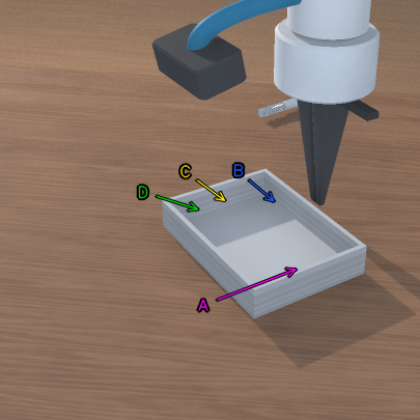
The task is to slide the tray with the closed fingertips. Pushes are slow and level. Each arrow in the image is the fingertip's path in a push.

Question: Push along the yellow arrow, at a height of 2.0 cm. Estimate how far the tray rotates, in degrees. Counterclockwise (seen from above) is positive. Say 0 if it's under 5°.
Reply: 0
